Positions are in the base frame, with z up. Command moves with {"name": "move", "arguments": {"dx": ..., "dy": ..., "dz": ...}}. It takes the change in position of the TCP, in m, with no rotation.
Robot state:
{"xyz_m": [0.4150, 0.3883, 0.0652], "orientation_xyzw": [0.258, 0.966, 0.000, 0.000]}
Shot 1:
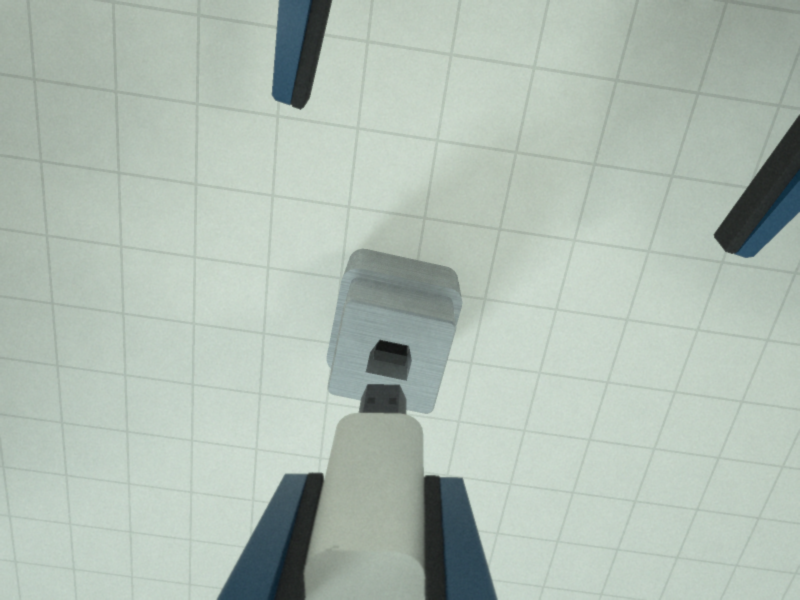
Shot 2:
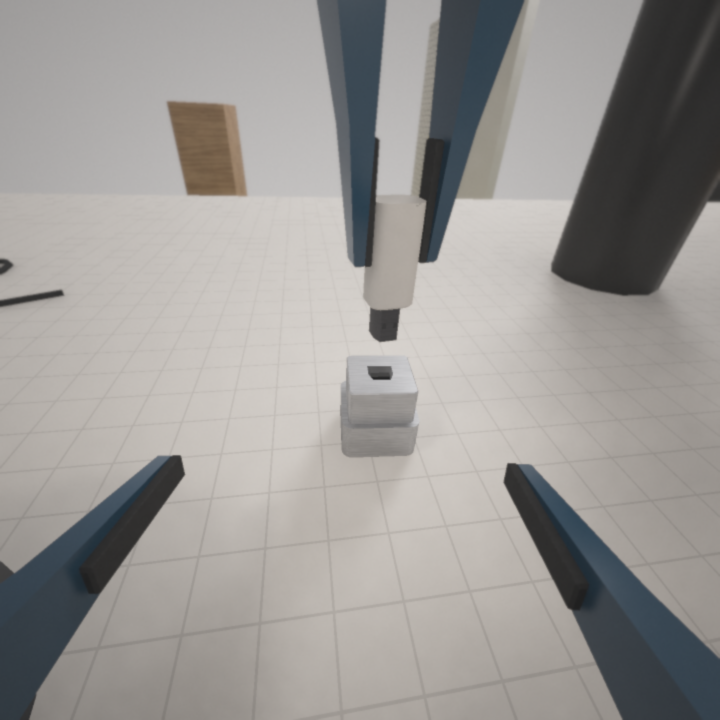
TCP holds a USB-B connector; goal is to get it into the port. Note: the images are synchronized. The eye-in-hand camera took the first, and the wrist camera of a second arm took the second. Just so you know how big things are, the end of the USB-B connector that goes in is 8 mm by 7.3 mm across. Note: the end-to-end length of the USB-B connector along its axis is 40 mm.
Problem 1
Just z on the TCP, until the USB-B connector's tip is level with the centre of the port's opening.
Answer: {"name": "move", "arguments": {"dx": 0.0000, "dy": 0.0000, "dz": -0.0137}}

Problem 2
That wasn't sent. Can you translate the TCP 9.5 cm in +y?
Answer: {"name": "move", "arguments": {"dx": 0.0000, "dy": 0.0950, "dz": 0.0000}}
